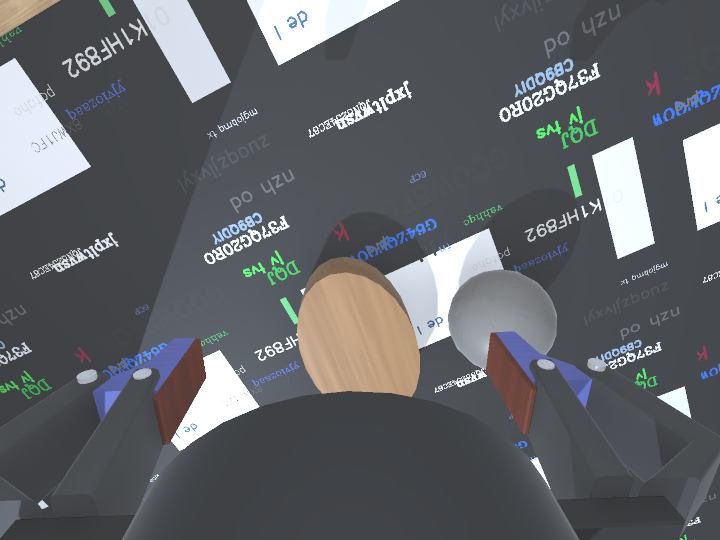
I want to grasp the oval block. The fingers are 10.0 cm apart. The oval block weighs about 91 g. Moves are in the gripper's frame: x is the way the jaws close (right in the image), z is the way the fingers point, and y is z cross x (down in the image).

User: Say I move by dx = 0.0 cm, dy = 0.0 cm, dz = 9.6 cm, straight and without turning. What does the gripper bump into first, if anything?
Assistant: The ball
